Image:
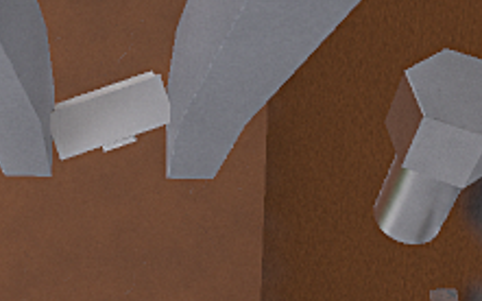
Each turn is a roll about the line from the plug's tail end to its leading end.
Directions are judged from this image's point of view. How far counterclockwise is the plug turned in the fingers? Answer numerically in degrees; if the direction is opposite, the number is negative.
+20
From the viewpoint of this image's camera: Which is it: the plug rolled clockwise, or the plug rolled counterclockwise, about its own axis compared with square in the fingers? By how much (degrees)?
20° counterclockwise
